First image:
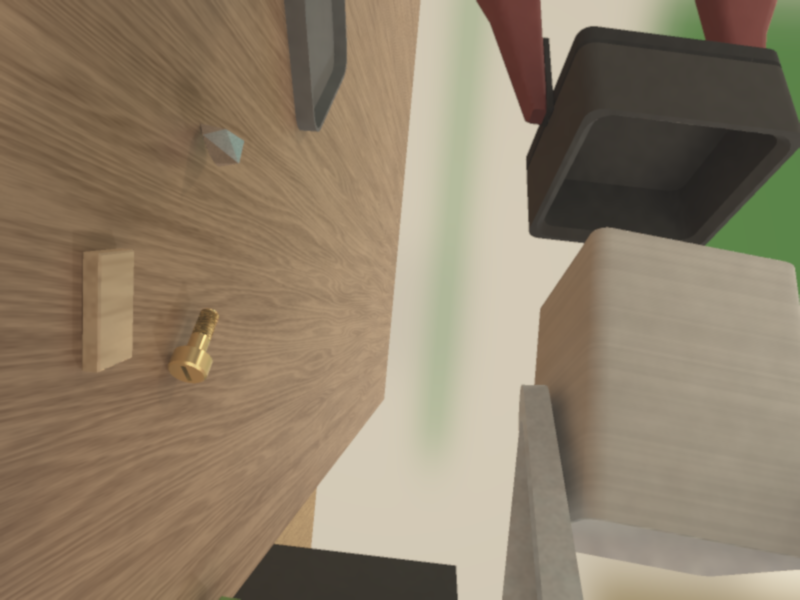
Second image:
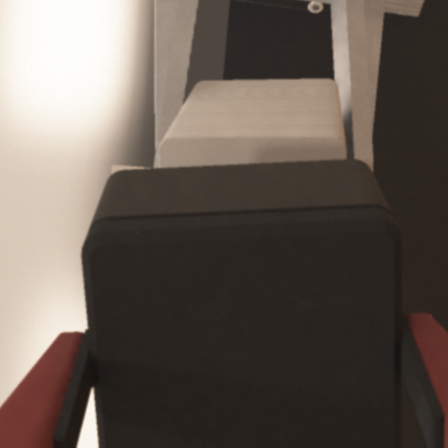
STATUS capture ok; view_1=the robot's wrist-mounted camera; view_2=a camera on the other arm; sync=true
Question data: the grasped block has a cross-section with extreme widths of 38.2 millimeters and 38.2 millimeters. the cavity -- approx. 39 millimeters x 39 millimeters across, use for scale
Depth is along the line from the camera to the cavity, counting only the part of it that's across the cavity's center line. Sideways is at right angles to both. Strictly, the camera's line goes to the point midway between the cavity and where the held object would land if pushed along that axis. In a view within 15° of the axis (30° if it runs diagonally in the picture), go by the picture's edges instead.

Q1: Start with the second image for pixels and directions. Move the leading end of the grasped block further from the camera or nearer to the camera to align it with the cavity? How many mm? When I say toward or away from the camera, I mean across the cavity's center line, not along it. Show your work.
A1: The second image: leading end at [254, 226], cavity at [243, 287]
The first image: leading end at [652, 291], cavity at [650, 192]
Let g be the gap along the axis, d the offset away from the second image's camera, and s the offset to the right in the second image
s ≈ 2.6 mm
In the second image it looks 11.9 mm out along the axis: 0.48 g - 0.88 d + 0.02 s = 11.9
In the first image it looks 20.4 mm out along the axis: 0.8 g + 0.51 d - 0.31 s = 20.4
Solving: g = 26.0 mm, d = 0.7 mm
=> nearer, 0.7 mm
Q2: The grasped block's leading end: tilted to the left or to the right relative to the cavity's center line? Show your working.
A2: Leading end at [254, 226]
50 mm back along its center line: [267, 151]
If it were straight, that would be at [247, 145]
The difference has a component of 18.7 px to the right
At about 3.79 px/mm, that's 18.7 / 3.79 = 4.9 mm
Its rear end leans asin(4.9 / 50) = 6° that way, so its leading end points to the left
=> left
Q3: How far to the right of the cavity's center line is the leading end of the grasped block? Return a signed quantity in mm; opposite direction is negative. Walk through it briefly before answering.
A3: Leading end at [254, 226], cavity at [243, 287]
Gap along the axis ≈ 26.0 mm
Pushed straight in, it lands at [259, 289]
Its miss has a component of 15.0 px to the right
Scale that way ≈ 5.72 px/mm
Offset = 15.0 / 5.72 = 2.6 mm
=> 2.6
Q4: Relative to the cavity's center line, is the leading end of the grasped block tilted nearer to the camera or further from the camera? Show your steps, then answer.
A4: Leading end at [254, 226]
50 mm back along its center line: [267, 151]
If it were straight, that would be at [247, 145]
The difference has a component of 6.9 px further from the camera
At about 3.6 px/mm, that's 6.9 / 3.6 = 1.9 mm
Its rear end leans asin(1.9 / 50) = 2° that way, so its leading end points nearer to the camera
=> nearer
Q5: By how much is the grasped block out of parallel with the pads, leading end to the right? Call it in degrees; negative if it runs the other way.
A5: -6
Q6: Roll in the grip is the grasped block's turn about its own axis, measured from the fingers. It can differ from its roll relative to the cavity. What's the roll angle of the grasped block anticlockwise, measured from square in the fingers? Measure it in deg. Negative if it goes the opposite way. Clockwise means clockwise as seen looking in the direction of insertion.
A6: -10
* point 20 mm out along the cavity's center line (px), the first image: [662, 266]
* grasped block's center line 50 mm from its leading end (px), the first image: [655, 542]
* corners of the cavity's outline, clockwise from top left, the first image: [599, 120], [786, 143], [689, 247], [541, 231]
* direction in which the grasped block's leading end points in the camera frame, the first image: [0.17, -0.88, 0.45]
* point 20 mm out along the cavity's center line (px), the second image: [241, 236]
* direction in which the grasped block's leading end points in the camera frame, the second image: [-0.06, 0.19, -0.98]
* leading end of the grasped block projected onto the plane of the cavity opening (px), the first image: [637, 192]
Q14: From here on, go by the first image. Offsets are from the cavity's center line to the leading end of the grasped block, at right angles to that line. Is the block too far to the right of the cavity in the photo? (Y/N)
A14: N
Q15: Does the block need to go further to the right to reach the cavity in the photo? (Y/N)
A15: Y
